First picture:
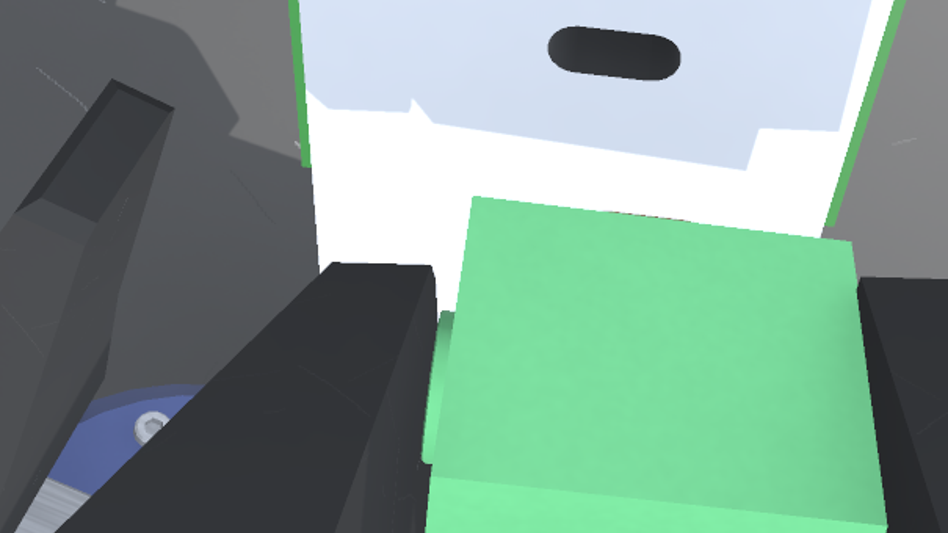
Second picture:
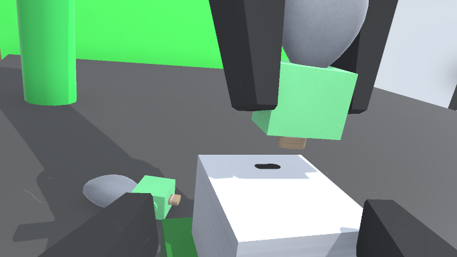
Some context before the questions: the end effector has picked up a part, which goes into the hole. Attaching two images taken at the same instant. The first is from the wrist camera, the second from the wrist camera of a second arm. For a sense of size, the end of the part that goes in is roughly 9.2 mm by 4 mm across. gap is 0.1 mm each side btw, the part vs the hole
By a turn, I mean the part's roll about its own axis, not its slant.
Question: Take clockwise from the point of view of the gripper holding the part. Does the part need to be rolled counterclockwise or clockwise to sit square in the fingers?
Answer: counterclockwise
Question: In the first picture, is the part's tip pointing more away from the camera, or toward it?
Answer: away
